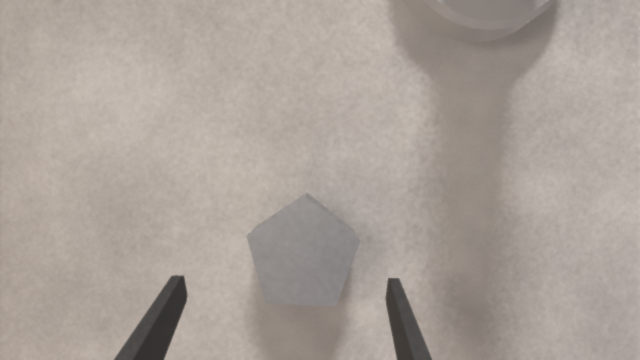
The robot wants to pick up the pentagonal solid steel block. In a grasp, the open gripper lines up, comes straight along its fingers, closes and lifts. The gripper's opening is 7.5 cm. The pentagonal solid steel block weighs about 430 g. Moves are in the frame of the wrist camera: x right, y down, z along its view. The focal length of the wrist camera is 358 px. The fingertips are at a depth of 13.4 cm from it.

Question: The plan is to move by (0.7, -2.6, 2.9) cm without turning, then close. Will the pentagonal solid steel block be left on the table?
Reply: Yes

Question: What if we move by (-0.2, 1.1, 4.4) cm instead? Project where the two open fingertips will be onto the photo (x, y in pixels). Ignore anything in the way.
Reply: (215, 281) and (367, 283)

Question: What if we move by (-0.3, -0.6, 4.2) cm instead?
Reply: (211, 248) and (363, 250)

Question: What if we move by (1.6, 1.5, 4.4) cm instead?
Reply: (251, 289) and (401, 291)

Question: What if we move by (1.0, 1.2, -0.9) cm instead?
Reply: (204, 325) and (418, 328)
